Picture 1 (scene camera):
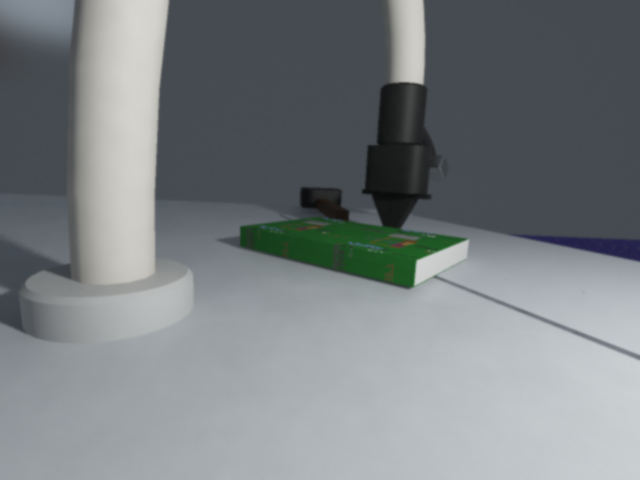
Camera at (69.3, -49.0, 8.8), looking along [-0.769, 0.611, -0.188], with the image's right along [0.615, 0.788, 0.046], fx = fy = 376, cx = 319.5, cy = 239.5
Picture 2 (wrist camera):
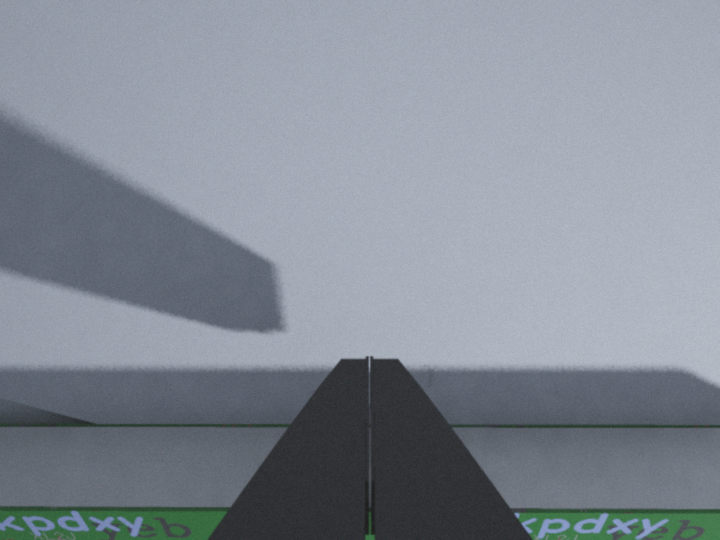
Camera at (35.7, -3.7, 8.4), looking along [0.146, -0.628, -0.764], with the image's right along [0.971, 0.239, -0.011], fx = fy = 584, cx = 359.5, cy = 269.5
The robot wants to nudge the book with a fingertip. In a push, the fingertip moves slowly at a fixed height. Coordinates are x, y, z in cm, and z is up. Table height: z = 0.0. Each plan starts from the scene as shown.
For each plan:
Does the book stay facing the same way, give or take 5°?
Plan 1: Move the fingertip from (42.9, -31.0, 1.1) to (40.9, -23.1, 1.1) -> Yes.
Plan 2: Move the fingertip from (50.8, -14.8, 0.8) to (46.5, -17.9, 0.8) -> Yes.
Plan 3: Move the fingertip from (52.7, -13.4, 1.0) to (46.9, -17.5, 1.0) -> Yes.
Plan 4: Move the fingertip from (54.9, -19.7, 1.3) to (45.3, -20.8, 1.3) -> Yes.
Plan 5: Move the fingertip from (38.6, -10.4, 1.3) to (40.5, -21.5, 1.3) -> Yes.
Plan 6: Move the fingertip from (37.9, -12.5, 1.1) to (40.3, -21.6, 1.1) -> Yes.
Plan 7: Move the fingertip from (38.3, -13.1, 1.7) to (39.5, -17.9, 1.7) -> Yes.
